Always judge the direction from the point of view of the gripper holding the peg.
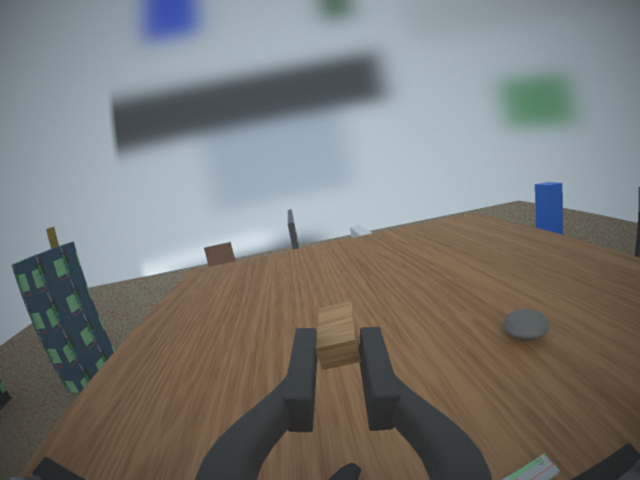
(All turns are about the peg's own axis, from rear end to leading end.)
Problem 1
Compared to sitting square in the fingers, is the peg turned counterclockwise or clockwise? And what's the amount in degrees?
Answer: Counterclockwise, 15°
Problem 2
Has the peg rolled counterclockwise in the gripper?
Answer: Yes
